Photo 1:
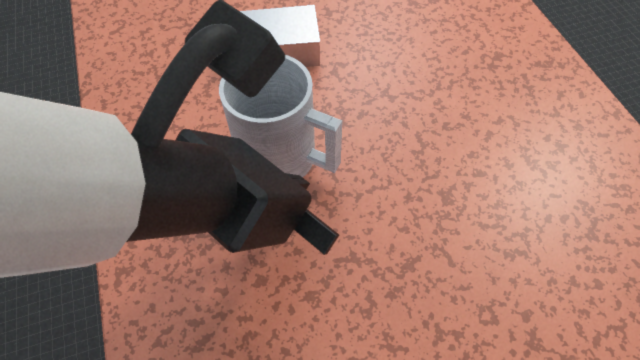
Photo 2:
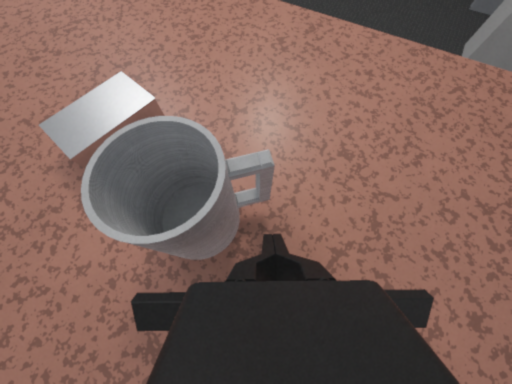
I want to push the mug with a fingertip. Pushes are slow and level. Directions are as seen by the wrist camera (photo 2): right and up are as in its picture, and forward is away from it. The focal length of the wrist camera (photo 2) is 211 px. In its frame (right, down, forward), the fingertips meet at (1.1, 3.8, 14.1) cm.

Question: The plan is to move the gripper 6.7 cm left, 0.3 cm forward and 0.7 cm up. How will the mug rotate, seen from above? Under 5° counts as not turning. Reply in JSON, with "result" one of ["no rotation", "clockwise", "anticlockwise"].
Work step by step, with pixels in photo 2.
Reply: The push goes from (272, 248) to (173, 237).
In photo 2, it goes mostly left.
The center of mass is at (195, 202).
The push's line passes below the center of mass.
Pushing left, below the center of mass, turns it clockwise.
Answer: {"result": "clockwise"}

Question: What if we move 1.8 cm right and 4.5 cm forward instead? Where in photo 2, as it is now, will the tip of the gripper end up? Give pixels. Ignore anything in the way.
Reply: (289, 234)

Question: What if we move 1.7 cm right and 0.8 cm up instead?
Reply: (297, 236)

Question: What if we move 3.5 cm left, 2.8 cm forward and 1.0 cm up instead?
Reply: (226, 226)

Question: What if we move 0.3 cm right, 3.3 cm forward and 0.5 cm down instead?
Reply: (272, 244)

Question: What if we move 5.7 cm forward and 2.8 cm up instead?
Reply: (267, 202)

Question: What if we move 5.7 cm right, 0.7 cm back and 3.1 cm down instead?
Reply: (362, 299)
